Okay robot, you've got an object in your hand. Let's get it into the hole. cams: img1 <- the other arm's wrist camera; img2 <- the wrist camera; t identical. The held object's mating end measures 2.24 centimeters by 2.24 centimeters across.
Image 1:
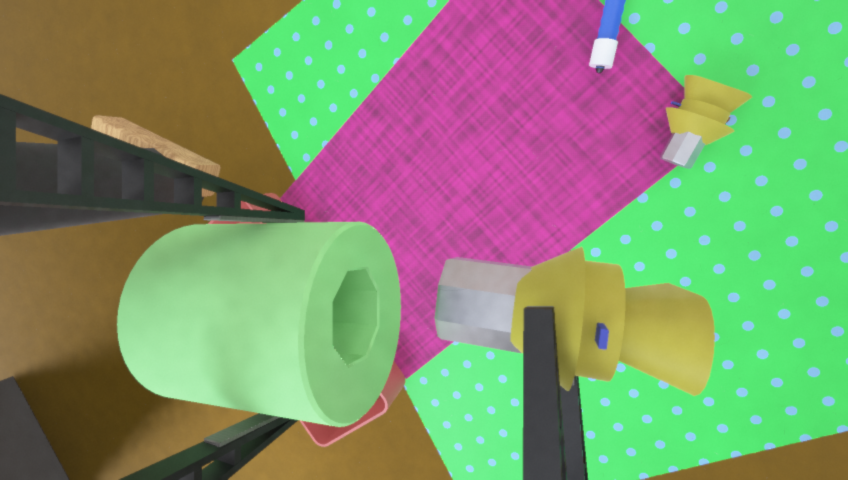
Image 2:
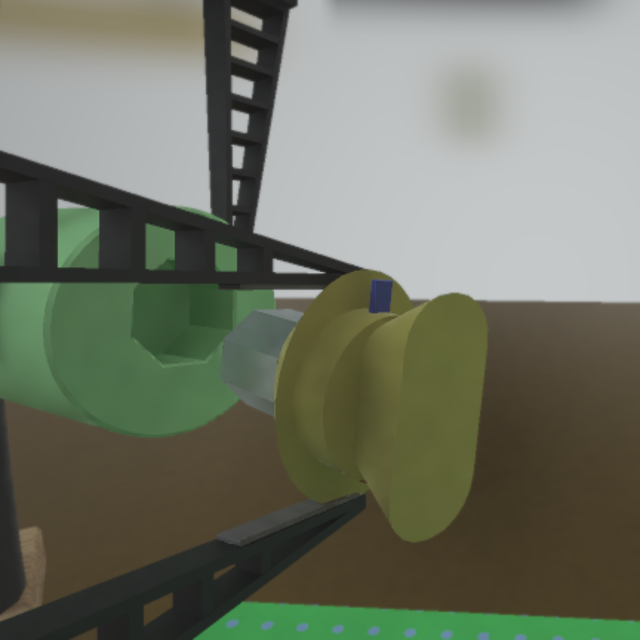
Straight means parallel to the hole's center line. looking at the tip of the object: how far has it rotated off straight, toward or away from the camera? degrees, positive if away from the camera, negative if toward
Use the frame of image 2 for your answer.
+6°

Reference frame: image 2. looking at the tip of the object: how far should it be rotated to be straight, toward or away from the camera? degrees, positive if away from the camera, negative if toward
-6°

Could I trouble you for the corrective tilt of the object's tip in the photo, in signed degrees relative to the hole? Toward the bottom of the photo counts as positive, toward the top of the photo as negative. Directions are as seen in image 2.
+6°

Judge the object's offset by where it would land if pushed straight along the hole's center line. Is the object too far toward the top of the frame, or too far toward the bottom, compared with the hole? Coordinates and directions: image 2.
Too far toward the bottom

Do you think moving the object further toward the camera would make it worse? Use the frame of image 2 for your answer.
No
